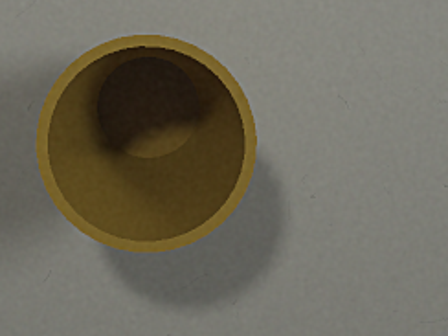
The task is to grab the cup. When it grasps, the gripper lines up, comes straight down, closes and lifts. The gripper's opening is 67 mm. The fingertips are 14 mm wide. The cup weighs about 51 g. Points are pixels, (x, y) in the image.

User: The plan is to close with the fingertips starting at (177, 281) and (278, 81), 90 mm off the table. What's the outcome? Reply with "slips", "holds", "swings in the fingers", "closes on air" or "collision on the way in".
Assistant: closes on air
